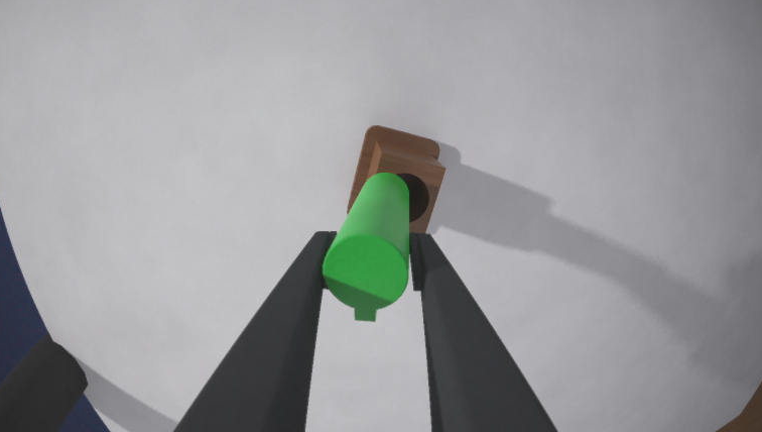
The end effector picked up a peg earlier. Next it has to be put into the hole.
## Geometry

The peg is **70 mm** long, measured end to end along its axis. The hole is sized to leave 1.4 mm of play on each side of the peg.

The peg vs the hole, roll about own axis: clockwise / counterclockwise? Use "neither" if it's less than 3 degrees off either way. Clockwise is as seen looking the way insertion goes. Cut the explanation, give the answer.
counterclockwise
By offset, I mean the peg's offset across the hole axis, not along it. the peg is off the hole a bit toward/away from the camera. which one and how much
toward, 4.8 mm
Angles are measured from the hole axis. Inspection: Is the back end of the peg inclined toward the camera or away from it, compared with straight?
The back end is inclined 4° toward the camera.
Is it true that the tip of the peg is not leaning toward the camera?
Yes
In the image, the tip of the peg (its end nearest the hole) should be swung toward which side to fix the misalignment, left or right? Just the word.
left
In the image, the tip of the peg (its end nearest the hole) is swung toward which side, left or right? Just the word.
right
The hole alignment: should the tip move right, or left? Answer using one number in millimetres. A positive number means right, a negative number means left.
6.6
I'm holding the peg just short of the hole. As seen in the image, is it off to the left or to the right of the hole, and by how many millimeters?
To the left, 6.6 mm
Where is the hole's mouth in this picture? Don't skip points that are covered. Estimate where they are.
[403, 199]
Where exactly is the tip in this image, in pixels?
[385, 195]
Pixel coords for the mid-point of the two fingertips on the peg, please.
[373, 236]
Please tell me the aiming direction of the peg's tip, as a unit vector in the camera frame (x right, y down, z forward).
[0.11, -0.35, 0.93]
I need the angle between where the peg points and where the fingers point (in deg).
14 degrees
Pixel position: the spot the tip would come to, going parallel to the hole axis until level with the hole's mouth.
[384, 193]
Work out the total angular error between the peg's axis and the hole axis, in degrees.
8 degrees
